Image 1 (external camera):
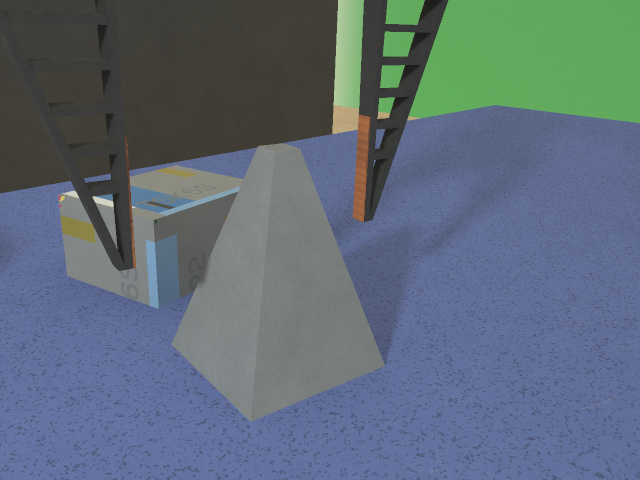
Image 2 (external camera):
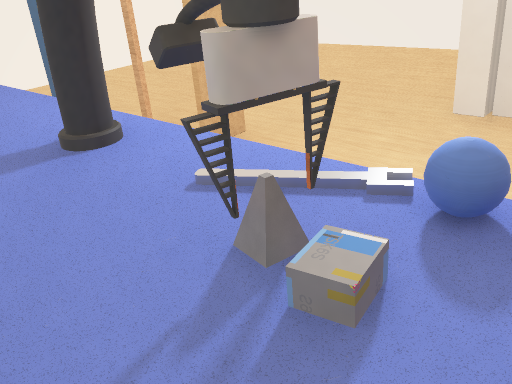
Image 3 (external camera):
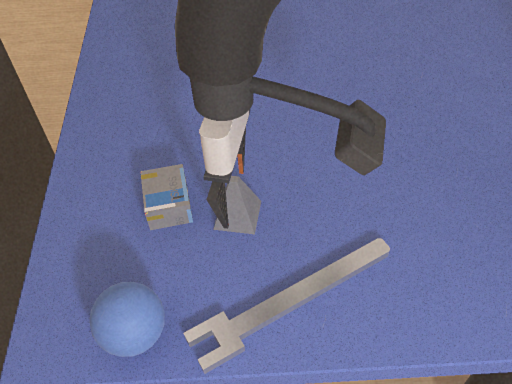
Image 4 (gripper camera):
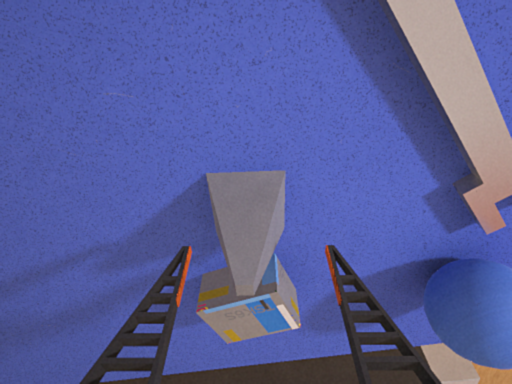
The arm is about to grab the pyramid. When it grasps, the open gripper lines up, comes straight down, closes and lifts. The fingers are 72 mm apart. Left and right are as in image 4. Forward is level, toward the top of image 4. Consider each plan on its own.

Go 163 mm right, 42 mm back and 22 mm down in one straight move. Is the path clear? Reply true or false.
false

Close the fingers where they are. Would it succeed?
Yes.

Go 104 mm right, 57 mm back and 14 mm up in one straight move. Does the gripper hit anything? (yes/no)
yes

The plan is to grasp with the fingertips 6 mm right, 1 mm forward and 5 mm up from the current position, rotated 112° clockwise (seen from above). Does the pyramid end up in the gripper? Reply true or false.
false

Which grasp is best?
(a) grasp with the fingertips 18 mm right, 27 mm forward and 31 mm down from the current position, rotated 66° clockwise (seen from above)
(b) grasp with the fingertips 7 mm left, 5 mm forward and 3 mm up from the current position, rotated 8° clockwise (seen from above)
(b)

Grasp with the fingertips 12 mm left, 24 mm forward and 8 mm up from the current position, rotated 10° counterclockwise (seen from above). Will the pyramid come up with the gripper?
No
